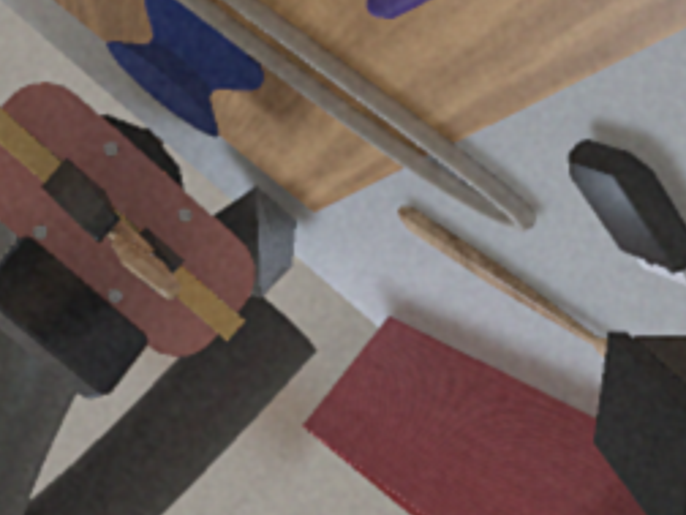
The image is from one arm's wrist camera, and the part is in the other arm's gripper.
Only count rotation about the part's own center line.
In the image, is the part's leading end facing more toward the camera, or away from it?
Toward

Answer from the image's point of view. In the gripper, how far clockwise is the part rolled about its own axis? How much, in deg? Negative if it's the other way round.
-3

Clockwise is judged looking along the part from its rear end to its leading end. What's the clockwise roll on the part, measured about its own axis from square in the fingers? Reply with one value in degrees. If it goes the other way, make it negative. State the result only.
3
